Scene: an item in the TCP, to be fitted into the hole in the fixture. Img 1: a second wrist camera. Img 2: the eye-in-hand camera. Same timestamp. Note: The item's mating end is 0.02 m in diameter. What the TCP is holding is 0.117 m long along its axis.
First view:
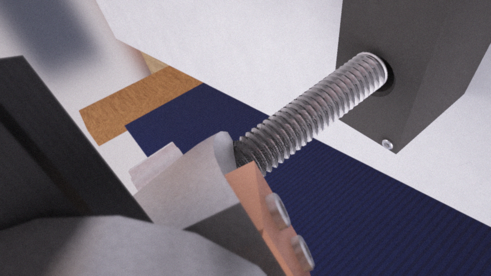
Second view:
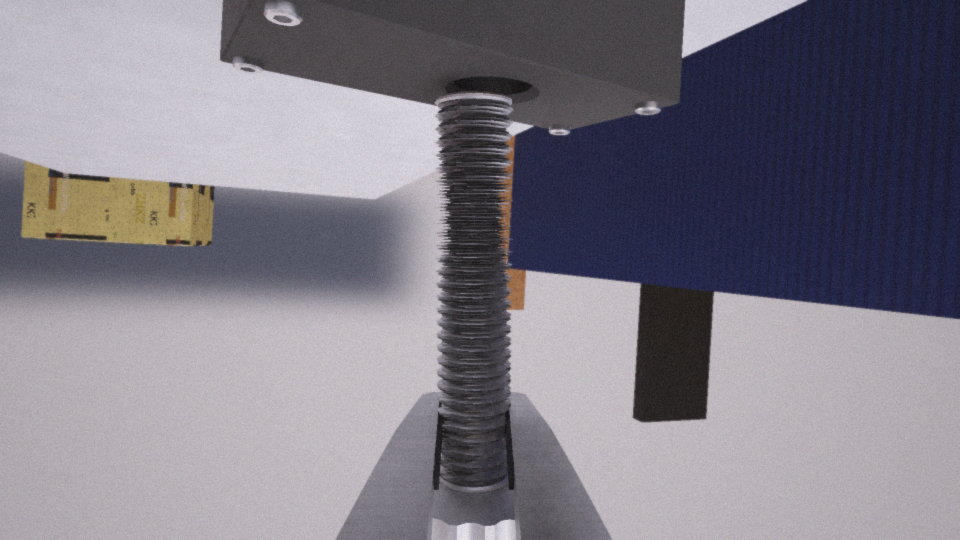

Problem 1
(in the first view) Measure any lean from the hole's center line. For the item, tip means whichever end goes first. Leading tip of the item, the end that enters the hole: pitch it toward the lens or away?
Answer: Away
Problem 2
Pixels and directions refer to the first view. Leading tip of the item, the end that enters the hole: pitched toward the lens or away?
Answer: Toward the lens
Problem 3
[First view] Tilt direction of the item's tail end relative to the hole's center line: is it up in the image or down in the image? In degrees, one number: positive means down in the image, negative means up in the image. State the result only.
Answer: 1.4
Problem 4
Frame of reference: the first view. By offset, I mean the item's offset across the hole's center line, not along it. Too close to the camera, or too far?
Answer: Too close.
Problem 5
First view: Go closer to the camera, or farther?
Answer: Farther.
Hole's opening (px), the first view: (372, 75)
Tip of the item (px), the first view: (370, 69)
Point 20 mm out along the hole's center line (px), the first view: (346, 94)
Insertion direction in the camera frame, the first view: [0.79, -0.51, 0.34]
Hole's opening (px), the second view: (492, 91)
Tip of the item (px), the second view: (474, 99)
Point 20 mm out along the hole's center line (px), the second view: (488, 169)
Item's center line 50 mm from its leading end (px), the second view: (474, 295)
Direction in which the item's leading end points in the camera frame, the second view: [0.00, -1.00, -0.07]
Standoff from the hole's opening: 0.0029 m
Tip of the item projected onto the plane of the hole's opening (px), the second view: (474, 87)
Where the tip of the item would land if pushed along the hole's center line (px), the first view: (374, 66)
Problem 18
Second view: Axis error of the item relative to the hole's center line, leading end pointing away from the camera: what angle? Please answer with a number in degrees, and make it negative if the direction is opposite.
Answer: -3.9
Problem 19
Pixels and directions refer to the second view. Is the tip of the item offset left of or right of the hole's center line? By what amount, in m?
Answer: Left, 0.0046 m
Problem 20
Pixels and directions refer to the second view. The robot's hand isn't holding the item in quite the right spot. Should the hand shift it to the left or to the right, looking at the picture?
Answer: It should shift it to the right.
